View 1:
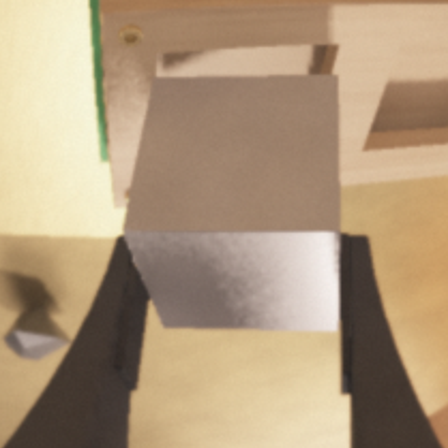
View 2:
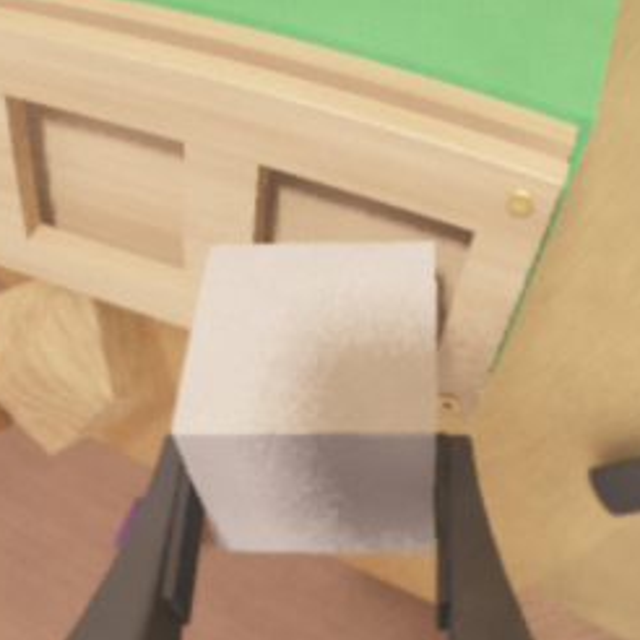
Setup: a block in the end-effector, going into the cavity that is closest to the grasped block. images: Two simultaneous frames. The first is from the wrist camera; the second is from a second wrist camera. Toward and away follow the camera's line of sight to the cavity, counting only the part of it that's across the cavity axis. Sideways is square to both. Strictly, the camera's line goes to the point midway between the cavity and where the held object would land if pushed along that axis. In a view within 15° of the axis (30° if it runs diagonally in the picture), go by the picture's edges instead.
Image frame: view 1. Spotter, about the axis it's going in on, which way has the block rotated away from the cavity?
Counterclockwise
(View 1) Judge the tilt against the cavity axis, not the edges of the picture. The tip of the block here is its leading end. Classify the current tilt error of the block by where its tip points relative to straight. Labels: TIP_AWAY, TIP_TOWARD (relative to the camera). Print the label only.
TIP_AWAY
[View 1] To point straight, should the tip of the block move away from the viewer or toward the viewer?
toward
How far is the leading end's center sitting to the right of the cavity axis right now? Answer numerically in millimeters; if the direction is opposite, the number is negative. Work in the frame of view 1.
1.0
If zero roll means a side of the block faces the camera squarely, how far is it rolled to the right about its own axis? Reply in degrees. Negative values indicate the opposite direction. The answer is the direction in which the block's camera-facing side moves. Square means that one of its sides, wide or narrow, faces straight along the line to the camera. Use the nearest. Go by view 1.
-8
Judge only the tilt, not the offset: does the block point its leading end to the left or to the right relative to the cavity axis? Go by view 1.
right
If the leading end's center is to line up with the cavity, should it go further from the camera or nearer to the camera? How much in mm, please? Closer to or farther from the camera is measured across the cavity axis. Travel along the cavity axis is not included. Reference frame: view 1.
further, 1.7 mm
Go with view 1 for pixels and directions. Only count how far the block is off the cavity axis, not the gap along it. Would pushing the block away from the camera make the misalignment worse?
No
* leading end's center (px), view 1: (252, 136)
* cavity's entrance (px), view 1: (241, 110)
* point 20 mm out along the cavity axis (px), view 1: (258, 180)
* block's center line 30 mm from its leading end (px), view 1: (242, 252)
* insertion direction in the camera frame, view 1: [-0.25, -0.81, 0.52]
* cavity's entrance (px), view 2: (350, 275)
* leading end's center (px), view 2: (329, 316)
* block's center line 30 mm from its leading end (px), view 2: (318, 458)
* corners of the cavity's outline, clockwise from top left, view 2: (258, 163), (475, 231), (429, 374), (247, 313)
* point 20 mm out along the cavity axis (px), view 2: (314, 352)
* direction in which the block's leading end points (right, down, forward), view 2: [0.00, -0.80, 0.59]
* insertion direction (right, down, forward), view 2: [0.25, -0.74, 0.62]
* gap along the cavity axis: 9.4 mm
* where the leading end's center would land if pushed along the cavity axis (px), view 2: (346, 282)
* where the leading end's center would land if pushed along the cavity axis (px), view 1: (244, 104)
